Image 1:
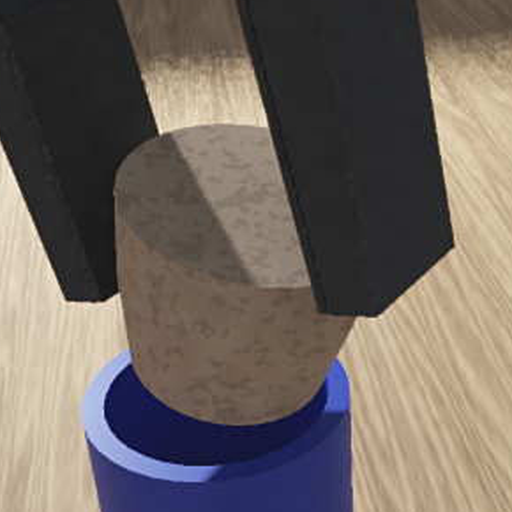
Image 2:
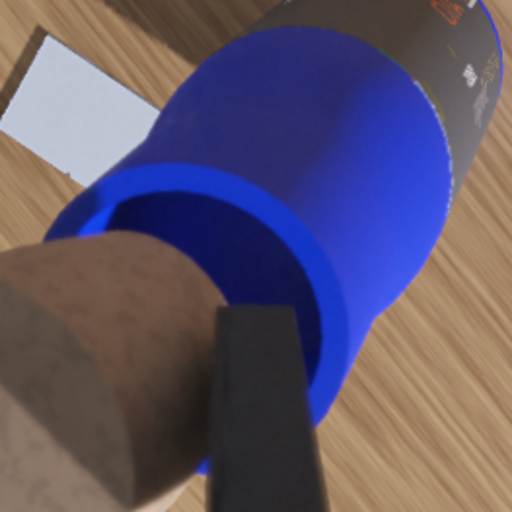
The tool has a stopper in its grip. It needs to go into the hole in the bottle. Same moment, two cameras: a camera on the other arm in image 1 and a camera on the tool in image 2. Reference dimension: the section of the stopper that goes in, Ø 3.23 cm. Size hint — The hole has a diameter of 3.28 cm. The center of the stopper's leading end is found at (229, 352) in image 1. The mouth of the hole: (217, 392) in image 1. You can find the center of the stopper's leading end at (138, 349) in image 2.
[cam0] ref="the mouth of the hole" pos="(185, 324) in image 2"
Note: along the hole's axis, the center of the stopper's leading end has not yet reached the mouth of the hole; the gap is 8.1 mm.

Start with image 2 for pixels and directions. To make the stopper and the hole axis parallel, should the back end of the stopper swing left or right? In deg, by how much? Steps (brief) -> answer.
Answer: Leading end at (138, 349)
20 mm back along its center line: (29, 414)
If it were straight, that would be at (75, 426)
The difference has a component of 48.8 px left
At about 9.35 px/mm, that's 48.8 / 9.35 = 5.2 mm
Its back end leans asin(5.2 / 20) = 15° that way, so its leading end points right
So: Right, 15°
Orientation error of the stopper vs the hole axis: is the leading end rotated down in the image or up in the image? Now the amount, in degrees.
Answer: Down, 1°
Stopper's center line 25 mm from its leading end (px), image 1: (253, 208)
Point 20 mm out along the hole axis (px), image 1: (203, 274)
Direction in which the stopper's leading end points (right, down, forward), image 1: [-0.19, 0.74, 0.65]
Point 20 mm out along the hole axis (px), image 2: (129, 395)
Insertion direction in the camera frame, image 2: [0.24, -0.34, 0.91]
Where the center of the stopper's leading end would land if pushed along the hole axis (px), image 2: (160, 323)
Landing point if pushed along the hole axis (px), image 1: (234, 398)
